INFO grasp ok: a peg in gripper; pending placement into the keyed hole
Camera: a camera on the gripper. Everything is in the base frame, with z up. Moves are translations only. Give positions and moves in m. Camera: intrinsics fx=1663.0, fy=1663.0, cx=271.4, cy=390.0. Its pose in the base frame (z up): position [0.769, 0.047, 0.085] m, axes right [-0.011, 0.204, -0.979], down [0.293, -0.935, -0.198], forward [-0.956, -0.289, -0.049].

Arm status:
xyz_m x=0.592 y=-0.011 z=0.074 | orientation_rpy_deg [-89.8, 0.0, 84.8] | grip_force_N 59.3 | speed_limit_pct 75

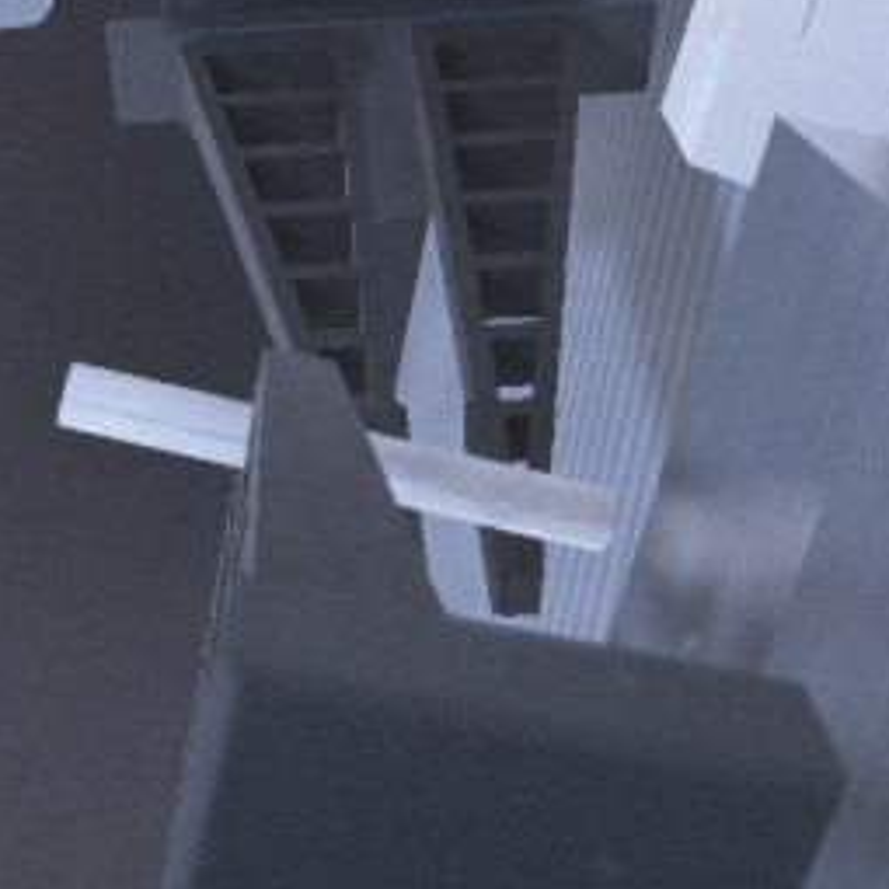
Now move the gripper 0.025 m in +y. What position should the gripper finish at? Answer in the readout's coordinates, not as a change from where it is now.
x=0.592 y=0.014 z=0.074
